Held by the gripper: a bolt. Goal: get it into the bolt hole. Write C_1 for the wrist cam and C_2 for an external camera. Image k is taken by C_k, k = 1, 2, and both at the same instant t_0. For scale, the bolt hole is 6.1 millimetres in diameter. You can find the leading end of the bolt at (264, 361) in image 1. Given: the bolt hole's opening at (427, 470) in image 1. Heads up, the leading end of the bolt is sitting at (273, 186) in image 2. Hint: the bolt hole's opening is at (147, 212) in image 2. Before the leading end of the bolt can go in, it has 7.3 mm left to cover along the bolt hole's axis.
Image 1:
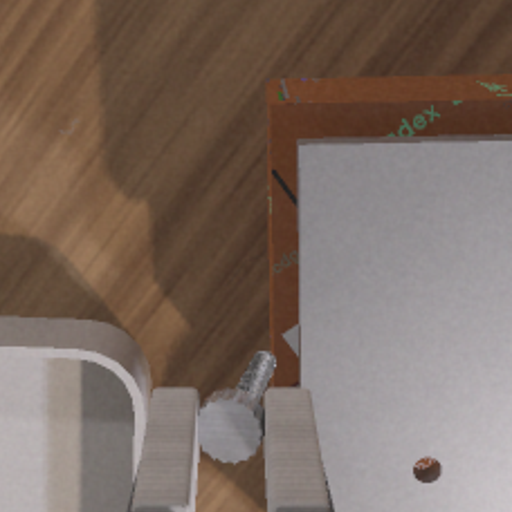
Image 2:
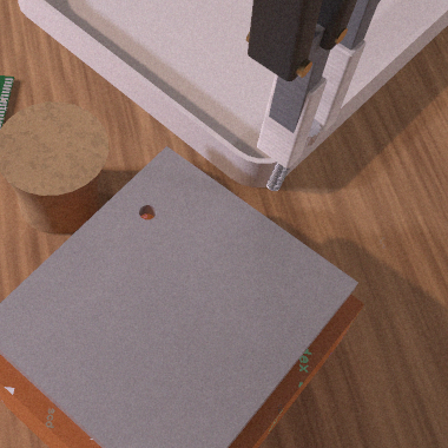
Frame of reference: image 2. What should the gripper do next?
Swing the bolt's tail end 8° left and 10° toward the camera, pivoting on its leading end. Shift the bolt 42.2 mm left and 15.2 mm toward the camera. Then push it straight in.
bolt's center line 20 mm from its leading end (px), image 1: (242, 403)
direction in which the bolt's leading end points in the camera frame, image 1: [0.23, -0.20, 0.95]
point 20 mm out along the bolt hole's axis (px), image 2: (148, 182)
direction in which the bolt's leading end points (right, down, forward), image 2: [-0.18, 0.64, 0.74]
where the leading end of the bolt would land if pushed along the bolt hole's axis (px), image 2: (269, 197)
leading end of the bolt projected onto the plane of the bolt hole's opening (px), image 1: (263, 347)
